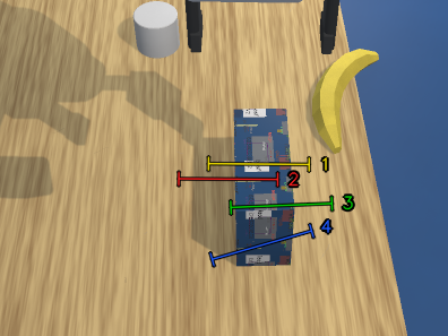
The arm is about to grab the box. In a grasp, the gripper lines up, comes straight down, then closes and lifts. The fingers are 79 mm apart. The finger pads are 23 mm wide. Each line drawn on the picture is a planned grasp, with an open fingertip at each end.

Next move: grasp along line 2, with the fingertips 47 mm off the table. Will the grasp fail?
Yes
